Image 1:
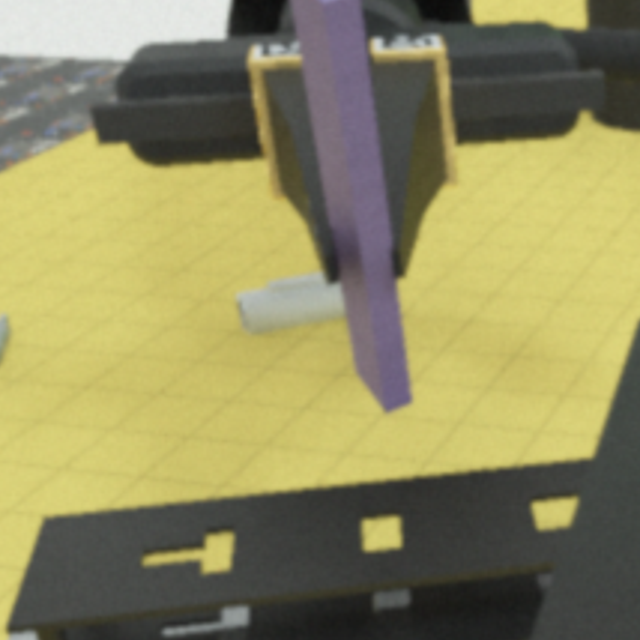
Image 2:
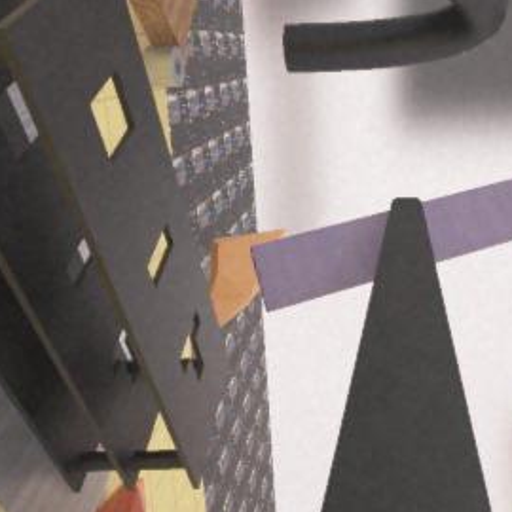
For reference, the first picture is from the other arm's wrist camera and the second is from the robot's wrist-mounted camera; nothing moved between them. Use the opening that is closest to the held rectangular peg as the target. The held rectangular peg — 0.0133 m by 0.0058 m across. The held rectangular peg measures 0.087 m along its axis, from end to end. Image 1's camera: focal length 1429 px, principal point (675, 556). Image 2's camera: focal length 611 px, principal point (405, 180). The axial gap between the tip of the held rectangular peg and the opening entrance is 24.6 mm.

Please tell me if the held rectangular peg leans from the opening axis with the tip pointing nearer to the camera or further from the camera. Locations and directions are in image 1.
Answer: Further
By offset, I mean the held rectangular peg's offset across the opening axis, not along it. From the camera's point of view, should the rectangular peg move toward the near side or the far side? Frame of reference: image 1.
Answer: Toward the near side.
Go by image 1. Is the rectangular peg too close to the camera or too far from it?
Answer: Too far
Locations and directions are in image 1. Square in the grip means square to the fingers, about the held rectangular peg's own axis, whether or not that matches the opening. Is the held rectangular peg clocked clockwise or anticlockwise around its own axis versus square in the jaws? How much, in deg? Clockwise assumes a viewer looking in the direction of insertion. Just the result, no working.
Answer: 23° anticlockwise
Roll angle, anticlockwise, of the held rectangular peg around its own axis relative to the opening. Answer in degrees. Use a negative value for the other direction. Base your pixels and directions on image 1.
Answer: 22
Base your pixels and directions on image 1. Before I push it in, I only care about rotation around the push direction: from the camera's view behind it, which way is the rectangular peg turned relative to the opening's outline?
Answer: Counterclockwise
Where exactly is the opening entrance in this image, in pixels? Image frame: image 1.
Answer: (381, 529)
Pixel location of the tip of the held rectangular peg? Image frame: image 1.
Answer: (384, 389)
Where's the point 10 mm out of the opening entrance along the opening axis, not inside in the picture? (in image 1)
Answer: (374, 485)
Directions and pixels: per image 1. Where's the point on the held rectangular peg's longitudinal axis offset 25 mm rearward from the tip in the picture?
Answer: (369, 292)
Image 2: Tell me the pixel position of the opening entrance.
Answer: (161, 255)
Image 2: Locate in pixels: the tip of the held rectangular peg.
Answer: (257, 279)
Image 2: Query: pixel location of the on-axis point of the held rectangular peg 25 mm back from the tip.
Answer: (369, 248)
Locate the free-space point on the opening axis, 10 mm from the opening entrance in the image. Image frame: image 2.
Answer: (205, 254)
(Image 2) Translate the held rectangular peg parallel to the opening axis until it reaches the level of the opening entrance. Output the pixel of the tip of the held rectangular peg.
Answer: (140, 282)
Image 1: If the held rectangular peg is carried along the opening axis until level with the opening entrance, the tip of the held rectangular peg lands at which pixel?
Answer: (399, 498)
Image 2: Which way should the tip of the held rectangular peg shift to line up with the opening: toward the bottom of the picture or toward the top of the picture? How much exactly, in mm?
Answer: 6 mm up
